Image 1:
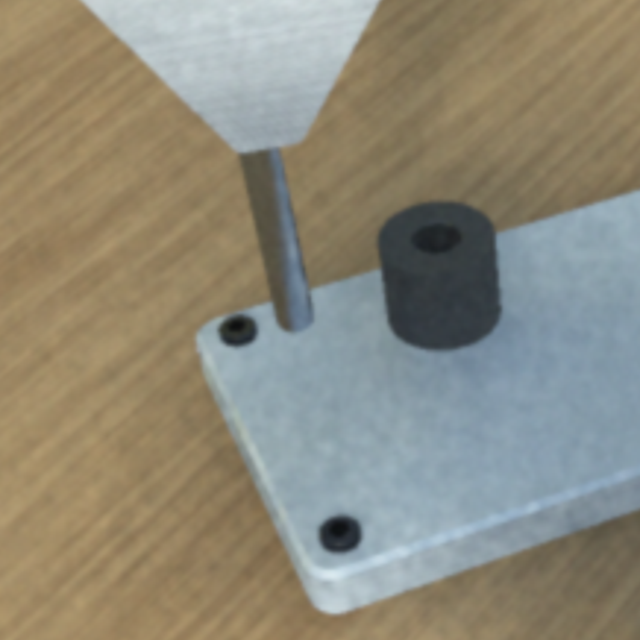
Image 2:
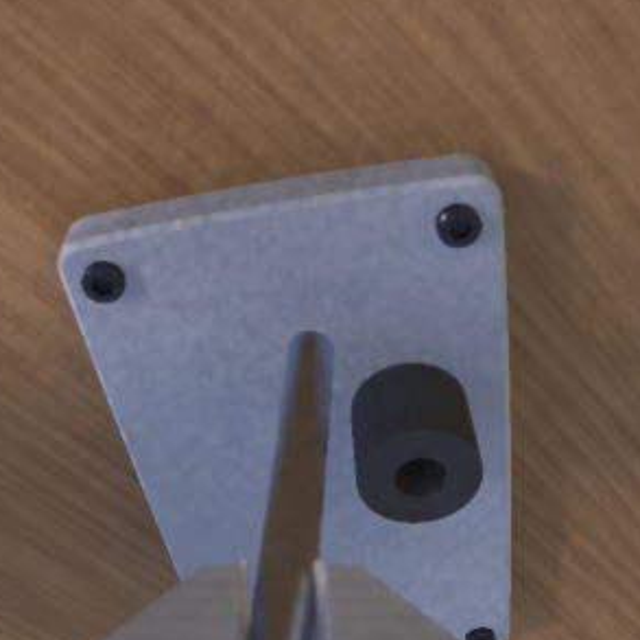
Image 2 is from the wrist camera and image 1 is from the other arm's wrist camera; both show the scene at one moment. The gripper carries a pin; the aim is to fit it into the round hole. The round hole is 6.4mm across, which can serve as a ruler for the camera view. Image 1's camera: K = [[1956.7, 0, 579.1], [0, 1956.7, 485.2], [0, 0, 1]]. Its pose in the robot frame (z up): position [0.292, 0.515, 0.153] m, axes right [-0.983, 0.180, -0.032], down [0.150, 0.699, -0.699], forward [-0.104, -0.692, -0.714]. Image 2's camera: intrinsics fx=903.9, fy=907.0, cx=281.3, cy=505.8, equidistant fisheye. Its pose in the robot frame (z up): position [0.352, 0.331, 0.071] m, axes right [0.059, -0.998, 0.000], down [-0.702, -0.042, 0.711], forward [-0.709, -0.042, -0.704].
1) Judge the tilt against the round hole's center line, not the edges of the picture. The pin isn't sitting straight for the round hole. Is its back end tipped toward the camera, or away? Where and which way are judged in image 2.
Toward

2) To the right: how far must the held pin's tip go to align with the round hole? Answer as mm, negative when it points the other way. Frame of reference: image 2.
10.5

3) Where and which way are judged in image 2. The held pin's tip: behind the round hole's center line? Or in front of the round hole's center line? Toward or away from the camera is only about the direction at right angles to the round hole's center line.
In front

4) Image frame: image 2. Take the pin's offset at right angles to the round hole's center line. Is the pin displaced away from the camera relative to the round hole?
No

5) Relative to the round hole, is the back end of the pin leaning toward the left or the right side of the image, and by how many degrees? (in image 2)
Toward the left side, 5 degrees

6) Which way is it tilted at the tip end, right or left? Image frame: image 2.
right
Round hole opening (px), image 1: (436, 237)
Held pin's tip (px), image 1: (295, 318)
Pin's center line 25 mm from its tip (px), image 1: (262, 166)
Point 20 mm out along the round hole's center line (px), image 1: (422, 110)
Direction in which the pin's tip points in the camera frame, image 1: [0.04, 0.63, 0.77]
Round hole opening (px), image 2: (420, 478)
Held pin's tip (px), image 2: (311, 350)
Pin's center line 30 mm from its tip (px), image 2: (288, 562)
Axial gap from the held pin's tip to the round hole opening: 2.0 mm
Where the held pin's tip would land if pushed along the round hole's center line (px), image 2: (310, 339)
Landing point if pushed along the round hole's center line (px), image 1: (297, 331)

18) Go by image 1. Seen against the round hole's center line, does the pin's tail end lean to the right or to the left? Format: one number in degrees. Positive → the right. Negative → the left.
-1
